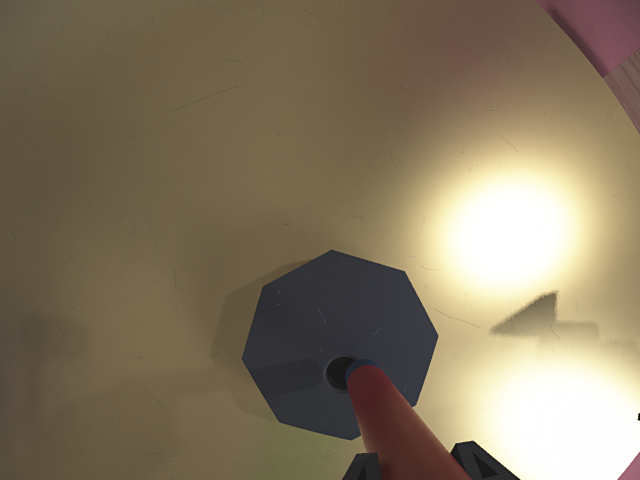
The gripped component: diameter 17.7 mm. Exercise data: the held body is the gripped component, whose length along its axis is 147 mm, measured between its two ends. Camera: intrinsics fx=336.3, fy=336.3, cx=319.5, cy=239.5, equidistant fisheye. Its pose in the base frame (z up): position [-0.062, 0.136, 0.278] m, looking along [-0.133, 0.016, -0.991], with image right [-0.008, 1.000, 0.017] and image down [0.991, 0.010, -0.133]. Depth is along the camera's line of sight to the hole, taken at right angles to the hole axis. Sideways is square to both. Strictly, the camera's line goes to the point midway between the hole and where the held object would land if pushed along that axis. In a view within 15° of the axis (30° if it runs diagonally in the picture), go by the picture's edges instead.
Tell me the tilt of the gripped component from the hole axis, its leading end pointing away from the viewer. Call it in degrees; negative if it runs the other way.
1
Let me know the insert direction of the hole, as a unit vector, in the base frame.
[0.00, 0.00, -1.00]
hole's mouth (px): [344, 374]
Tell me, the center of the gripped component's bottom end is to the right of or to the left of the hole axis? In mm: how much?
8.9 mm right
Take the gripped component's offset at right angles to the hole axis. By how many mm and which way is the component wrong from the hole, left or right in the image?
8.9 mm right
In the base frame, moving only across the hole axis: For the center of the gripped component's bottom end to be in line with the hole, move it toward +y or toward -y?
-y
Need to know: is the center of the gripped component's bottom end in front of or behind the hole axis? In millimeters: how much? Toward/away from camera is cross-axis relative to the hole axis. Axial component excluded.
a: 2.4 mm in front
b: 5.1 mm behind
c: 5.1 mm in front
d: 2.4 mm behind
c
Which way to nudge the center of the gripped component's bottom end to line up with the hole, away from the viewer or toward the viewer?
away
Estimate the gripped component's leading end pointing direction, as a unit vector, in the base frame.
[0.02, 0.02, -1.00]
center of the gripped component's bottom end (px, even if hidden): [363, 376]
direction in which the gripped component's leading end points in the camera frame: [0.00, 0.15, 0.99]
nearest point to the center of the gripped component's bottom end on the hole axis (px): [350, 392]
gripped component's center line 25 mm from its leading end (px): [370, 390]
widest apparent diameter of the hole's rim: 36 px
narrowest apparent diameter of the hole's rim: 33 px
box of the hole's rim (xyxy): [326, 357, 361, 390]
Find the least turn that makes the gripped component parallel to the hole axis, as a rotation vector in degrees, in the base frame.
[-1, 1, 0]
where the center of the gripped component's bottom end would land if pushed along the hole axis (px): [354, 360]
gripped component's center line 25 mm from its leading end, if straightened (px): [371, 391]
